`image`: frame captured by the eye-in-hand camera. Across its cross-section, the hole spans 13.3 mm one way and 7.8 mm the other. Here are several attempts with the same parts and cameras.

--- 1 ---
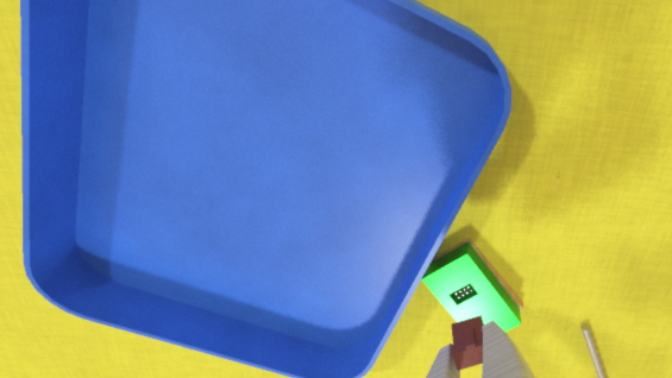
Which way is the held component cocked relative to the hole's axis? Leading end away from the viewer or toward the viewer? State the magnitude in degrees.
away, 4 deg

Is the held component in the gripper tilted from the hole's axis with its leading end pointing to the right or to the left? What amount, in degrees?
left, 9 deg

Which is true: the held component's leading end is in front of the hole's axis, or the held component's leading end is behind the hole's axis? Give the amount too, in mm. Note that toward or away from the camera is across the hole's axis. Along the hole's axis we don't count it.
in front, 8.5 mm

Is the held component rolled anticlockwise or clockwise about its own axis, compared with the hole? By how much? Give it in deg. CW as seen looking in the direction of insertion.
clockwise, 20 deg

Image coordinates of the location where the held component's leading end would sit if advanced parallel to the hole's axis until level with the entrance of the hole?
[471, 280]

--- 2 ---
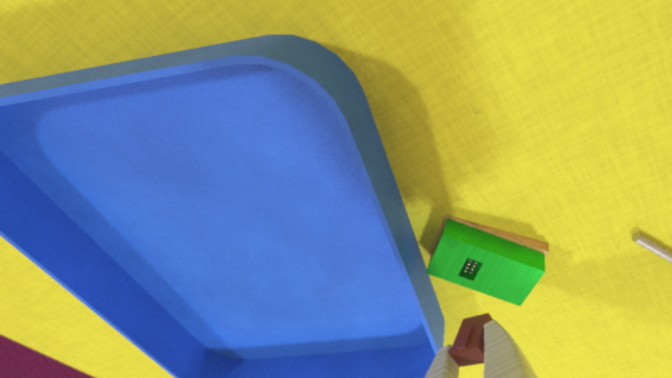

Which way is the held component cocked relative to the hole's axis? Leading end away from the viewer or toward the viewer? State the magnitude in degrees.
away, 4 deg

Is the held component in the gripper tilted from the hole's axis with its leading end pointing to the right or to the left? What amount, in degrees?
right, 11 deg

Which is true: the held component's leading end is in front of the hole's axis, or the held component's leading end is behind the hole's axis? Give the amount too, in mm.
behind, 2.4 mm

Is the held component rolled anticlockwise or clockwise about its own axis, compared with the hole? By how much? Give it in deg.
clockwise, 35 deg

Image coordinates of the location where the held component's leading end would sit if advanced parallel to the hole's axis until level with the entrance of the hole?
[486, 275]

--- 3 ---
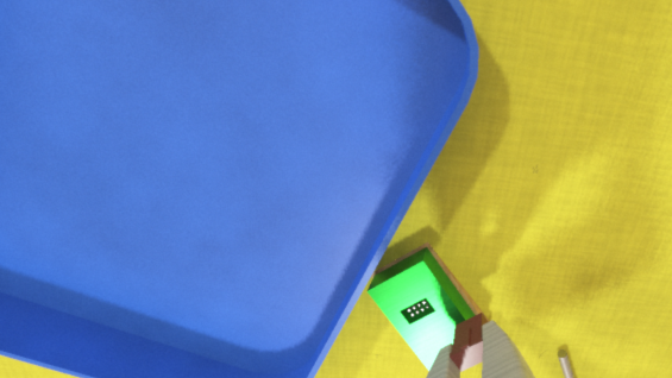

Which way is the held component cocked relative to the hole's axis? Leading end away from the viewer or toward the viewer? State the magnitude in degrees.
0 deg

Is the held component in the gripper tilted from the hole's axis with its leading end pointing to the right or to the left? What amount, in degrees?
right, 1 deg

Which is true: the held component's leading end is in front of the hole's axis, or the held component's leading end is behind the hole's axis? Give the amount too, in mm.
behind, 3.5 mm

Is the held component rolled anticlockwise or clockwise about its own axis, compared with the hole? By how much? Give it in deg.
anticlockwise, 1 deg

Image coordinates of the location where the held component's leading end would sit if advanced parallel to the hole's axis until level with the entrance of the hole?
[473, 324]

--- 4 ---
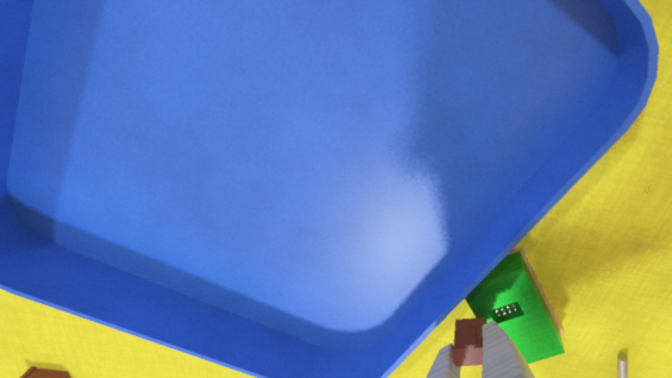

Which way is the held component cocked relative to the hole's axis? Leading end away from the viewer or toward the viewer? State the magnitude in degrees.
away, 5 deg

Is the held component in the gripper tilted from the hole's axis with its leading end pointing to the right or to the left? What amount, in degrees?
left, 1 deg

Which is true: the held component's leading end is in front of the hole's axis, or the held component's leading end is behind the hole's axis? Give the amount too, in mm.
behind, 3.3 mm

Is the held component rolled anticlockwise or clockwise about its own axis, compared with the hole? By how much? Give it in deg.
clockwise, 19 deg

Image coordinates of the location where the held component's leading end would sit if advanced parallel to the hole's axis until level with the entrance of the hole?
[472, 319]

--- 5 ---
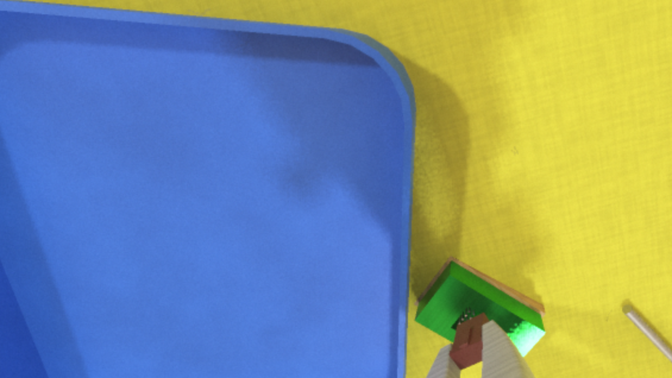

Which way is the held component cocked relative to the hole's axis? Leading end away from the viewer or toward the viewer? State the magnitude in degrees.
away, 1 deg

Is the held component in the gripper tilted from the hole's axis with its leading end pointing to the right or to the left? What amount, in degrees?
right, 6 deg

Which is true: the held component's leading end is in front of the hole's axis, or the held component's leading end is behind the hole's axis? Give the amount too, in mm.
in front, 1.6 mm

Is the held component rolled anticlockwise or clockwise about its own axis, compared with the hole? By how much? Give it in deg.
clockwise, 23 deg

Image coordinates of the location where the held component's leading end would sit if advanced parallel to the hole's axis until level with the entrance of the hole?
[475, 318]

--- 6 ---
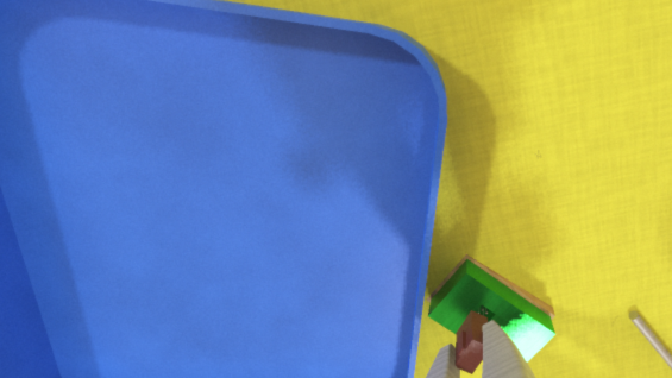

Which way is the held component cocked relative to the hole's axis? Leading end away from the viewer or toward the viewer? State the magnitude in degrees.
toward, 1 deg

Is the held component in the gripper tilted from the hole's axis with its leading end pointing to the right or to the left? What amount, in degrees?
left, 2 deg

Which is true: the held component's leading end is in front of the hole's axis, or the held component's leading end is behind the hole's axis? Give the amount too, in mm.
in front, 2.5 mm

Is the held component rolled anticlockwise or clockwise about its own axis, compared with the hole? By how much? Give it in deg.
anticlockwise, 9 deg

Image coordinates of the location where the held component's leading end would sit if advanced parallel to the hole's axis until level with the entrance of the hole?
[471, 314]

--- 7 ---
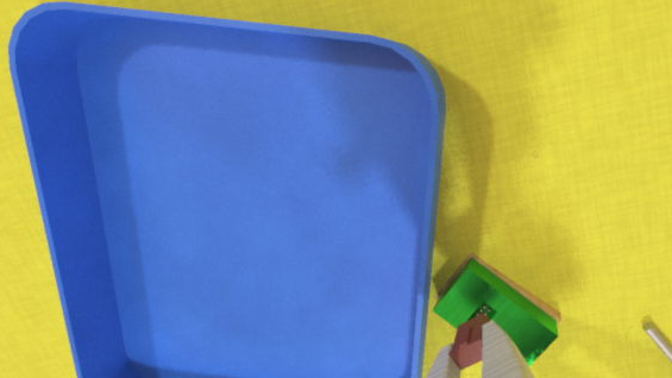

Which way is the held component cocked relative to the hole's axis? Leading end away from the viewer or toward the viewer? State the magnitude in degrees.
toward, 3 deg

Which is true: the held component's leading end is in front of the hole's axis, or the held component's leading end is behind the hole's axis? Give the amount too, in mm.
in front, 2.8 mm

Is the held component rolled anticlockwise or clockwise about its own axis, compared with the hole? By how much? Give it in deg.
clockwise, 20 deg

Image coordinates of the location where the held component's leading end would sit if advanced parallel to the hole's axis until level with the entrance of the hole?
[479, 310]
